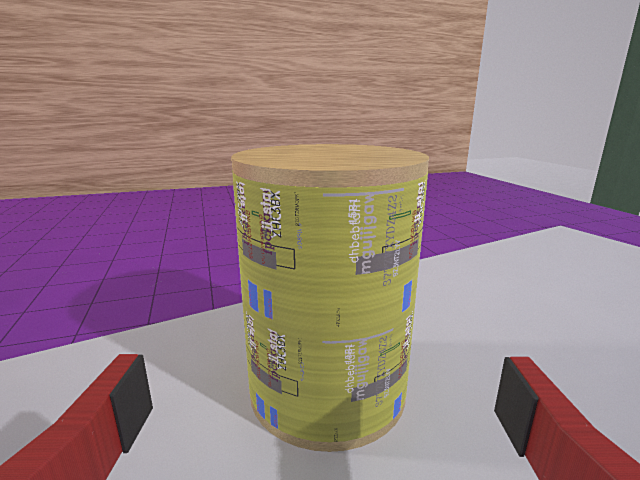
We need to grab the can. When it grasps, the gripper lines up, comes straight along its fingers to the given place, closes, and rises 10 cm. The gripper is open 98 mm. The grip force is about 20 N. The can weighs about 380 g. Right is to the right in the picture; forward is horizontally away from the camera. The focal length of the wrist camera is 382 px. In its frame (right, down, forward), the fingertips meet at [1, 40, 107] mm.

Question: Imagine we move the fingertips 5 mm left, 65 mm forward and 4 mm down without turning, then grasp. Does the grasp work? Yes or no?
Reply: Yes

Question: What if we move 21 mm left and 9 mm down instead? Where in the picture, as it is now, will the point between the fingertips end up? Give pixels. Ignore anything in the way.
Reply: [251, 408]
